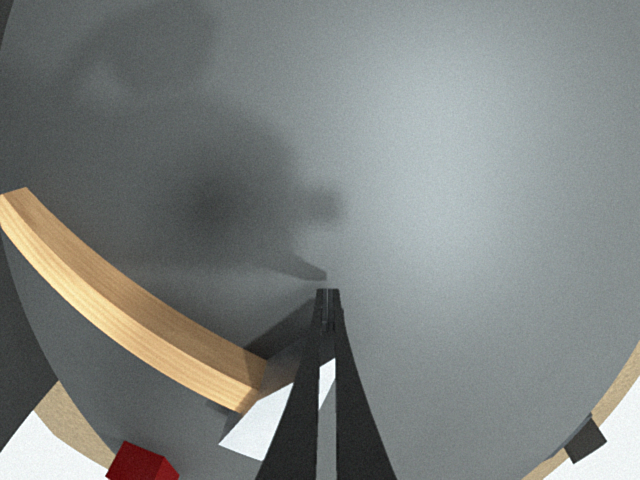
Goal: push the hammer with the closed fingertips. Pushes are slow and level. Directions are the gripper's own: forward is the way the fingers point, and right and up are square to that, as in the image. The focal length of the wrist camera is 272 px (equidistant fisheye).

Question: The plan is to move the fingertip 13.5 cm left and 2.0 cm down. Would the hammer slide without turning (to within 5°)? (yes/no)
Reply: no

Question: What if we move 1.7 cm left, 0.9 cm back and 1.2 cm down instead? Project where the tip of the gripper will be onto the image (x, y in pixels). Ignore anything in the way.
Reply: (286, 327)
